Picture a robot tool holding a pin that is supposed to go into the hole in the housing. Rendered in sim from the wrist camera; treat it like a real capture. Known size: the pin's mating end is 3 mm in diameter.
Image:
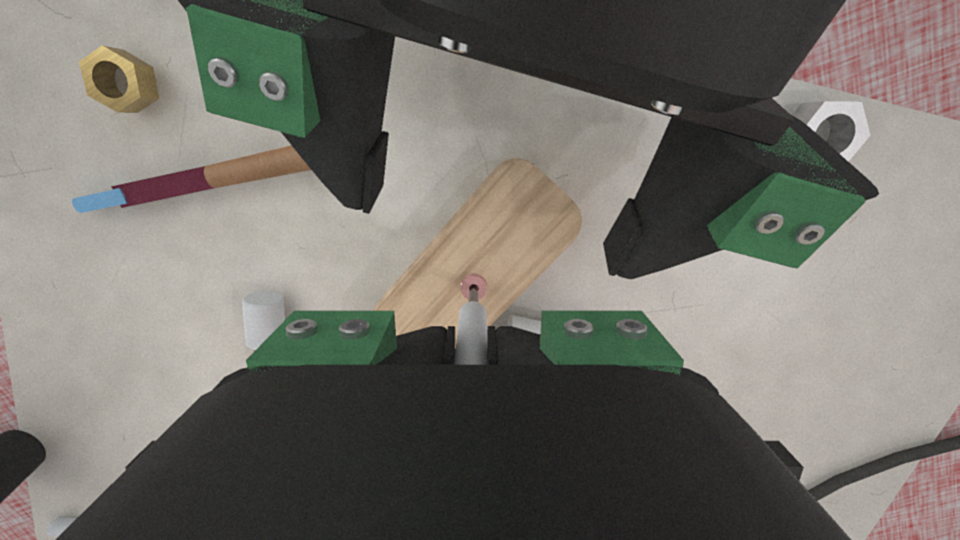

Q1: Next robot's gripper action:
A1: It's lined up and straight, so guide it straight in.
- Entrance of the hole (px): [473, 288]
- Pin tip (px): [473, 288]
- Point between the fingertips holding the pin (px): [471, 350]
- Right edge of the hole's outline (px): [478, 288]
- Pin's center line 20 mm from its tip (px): [472, 314]
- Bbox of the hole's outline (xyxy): [468, 283, 478, 293]
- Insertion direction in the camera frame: [0.00, -0.33, 0.94]
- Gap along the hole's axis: 0.2 mm
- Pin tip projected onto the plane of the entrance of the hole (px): [473, 288]
